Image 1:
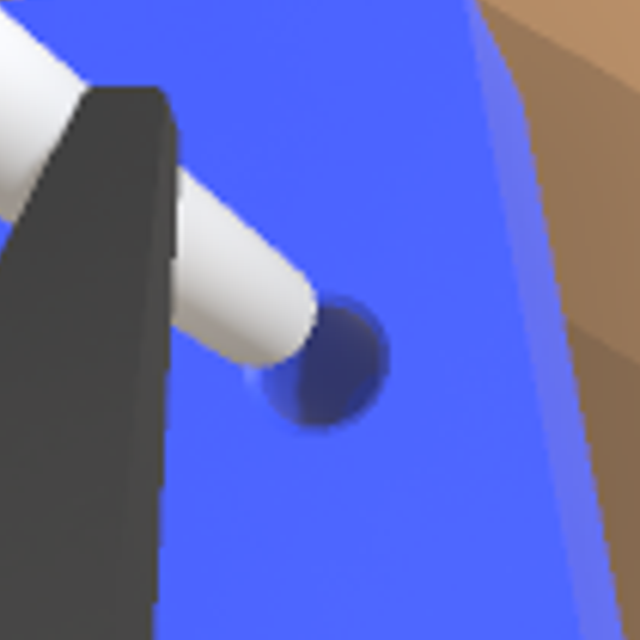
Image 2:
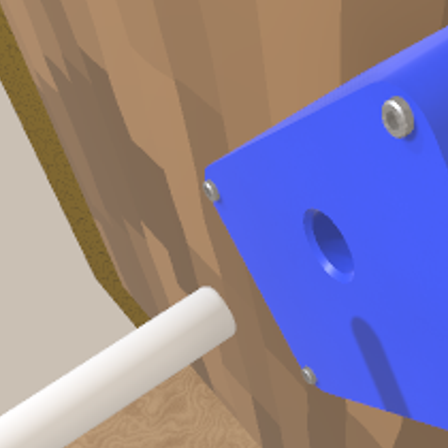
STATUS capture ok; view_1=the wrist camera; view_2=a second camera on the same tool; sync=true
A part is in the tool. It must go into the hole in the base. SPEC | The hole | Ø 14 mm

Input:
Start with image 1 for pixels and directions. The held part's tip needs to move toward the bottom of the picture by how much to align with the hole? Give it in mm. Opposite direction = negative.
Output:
0
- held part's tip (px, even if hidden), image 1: (263, 315)
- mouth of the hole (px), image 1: (317, 364)
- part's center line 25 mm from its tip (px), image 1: (182, 254)
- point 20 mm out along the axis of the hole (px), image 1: (268, 327)
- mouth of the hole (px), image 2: (328, 246)
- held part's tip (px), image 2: (221, 309)
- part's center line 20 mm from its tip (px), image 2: (135, 365)
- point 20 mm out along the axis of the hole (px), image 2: (248, 298)
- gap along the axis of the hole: 26 mm
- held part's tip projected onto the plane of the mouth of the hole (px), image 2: (326, 241)
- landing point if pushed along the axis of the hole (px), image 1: (328, 363)
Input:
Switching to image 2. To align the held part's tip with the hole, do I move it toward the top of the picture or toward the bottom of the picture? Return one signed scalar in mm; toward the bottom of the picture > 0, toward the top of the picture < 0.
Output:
1
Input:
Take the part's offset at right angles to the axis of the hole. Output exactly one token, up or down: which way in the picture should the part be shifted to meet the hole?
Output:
down
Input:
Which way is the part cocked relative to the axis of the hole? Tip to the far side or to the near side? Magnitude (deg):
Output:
0°
